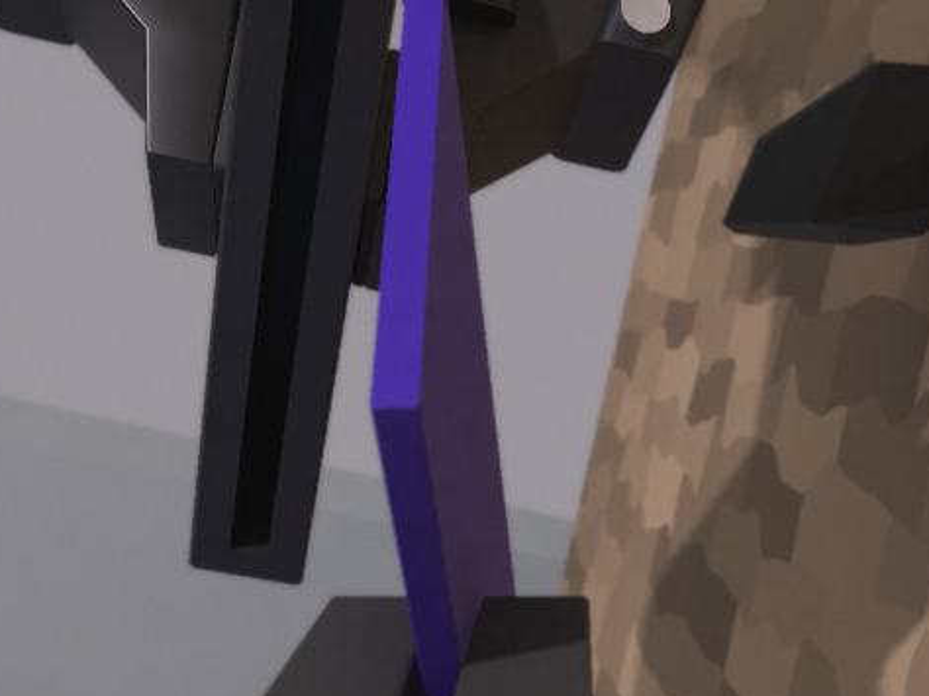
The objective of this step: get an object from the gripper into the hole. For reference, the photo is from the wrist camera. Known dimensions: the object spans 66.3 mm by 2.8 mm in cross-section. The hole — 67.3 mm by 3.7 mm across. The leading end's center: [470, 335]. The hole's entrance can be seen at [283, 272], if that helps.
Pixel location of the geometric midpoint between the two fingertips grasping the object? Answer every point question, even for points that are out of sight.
[463, 664]
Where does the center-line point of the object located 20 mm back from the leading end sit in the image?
[464, 499]
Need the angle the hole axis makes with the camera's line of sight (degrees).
35
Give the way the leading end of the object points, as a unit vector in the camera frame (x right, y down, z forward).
[-0.06, -0.79, 0.61]
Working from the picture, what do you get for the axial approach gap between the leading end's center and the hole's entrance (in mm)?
3.3
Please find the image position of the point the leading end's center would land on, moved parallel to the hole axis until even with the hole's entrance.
[472, 313]
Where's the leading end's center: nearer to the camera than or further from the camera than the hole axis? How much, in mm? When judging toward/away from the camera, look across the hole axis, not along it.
0.7 mm further
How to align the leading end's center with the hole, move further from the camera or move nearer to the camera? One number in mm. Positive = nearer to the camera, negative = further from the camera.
0.7
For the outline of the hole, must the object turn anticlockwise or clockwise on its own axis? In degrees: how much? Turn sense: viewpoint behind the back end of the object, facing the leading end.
16° clockwise
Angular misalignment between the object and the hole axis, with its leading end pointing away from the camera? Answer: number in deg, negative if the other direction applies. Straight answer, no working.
-4
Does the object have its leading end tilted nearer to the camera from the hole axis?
Yes
